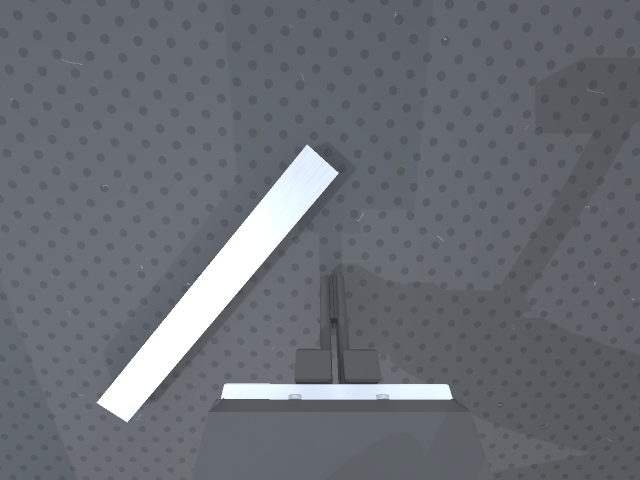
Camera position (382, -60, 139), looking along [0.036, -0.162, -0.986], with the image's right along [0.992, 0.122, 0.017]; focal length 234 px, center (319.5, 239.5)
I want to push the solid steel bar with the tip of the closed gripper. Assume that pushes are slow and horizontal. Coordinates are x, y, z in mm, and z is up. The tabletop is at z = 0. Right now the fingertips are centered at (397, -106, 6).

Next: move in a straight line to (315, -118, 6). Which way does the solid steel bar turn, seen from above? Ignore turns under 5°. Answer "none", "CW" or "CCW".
CCW

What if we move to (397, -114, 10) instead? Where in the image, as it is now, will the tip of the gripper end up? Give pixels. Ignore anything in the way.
(330, 297)
